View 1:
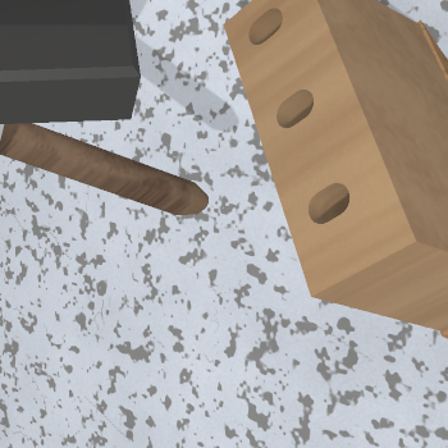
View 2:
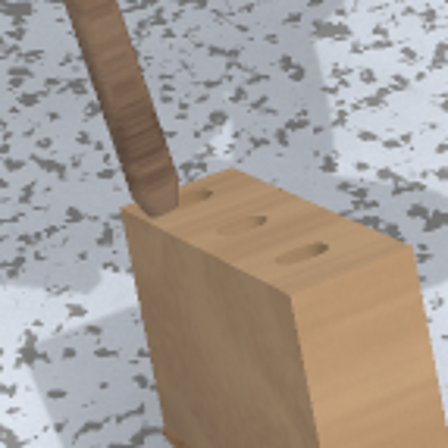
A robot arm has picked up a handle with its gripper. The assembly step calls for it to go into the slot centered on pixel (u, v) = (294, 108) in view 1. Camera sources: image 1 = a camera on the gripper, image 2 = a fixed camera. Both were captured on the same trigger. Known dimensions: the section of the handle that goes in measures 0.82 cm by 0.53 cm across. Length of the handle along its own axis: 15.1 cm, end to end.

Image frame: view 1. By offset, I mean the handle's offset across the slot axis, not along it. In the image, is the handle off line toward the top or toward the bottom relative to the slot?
Toward the bottom

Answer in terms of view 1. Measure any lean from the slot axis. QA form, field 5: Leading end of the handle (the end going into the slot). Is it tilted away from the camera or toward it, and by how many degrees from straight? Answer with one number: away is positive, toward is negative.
-9°

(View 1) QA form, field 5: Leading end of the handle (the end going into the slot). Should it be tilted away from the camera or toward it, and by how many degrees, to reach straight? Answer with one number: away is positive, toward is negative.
9°

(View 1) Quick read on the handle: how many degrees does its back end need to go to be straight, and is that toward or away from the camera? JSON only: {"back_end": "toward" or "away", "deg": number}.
{"back_end": "toward", "deg": 9}

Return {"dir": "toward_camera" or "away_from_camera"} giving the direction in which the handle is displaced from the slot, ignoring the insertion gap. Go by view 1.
{"dir": "away_from_camera"}

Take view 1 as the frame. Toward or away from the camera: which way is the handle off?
Away from the camera
